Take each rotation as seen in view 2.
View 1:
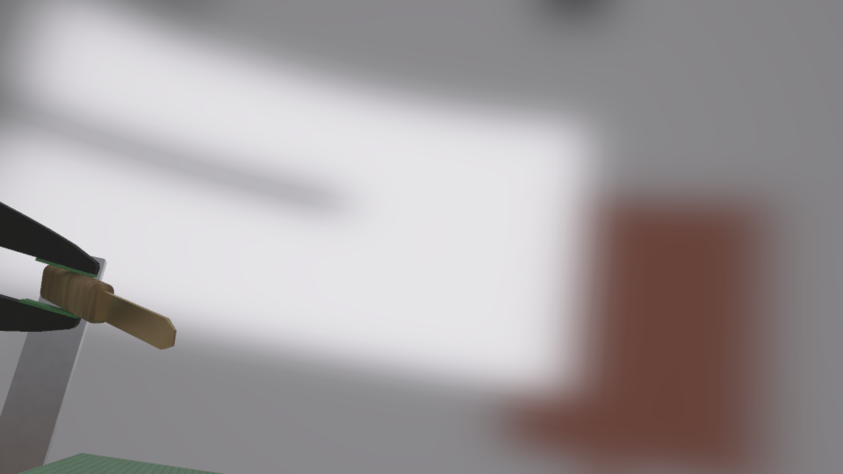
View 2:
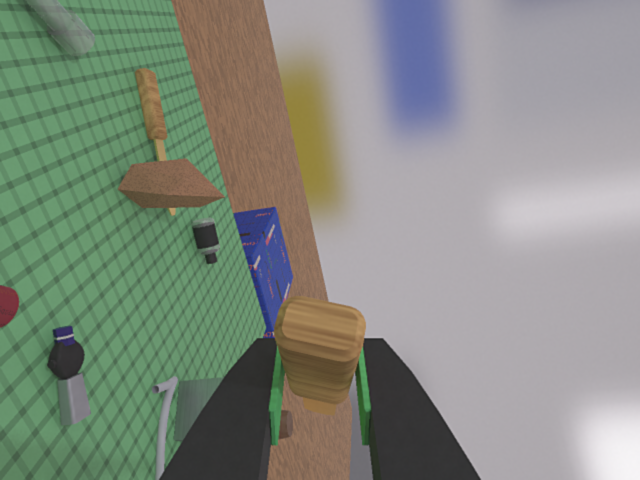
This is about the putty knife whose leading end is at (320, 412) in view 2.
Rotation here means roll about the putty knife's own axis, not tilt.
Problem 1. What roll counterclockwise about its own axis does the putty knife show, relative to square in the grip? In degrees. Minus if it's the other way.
-12.6
